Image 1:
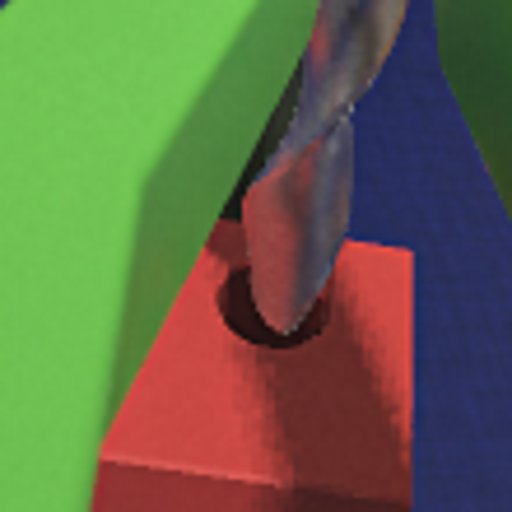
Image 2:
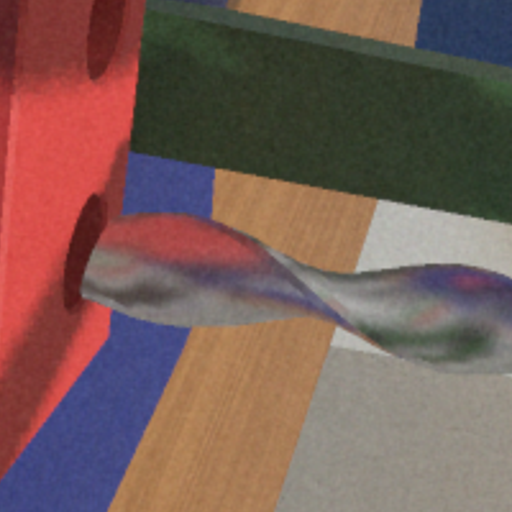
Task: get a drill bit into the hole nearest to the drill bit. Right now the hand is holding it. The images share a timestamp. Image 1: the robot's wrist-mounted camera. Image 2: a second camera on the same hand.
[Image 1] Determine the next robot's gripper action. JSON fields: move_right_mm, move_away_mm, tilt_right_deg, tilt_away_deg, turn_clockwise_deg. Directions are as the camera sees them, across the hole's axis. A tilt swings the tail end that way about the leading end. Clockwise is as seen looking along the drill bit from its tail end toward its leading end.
{"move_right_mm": 0.0, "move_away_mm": 0.2, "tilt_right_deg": 0, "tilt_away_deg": 0, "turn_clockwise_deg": 0}
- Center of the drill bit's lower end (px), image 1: [275, 293]
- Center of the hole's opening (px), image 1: [272, 302]
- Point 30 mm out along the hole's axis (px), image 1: [334, 59]
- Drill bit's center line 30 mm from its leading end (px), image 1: [337, 48]
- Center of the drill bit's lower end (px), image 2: [100, 255]
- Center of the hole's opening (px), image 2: [86, 251]
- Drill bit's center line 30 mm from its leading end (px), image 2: [422, 312]
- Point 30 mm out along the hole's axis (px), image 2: [408, 309]
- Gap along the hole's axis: 1.4 mm
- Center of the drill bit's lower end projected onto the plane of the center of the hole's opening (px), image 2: [85, 252]
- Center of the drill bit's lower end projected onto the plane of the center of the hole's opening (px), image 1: [272, 303]

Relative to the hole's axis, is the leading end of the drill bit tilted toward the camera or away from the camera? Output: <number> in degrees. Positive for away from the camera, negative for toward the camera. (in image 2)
0
